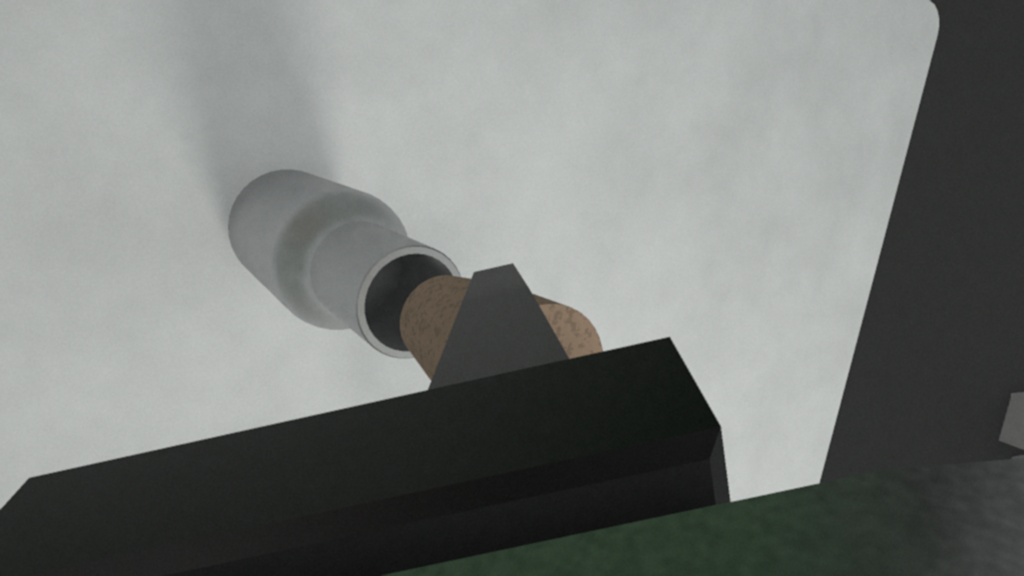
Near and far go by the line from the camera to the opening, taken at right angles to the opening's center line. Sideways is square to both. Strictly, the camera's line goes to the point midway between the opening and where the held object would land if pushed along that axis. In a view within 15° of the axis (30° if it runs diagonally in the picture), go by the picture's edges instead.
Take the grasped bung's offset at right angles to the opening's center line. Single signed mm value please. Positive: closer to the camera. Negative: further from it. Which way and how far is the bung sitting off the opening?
8
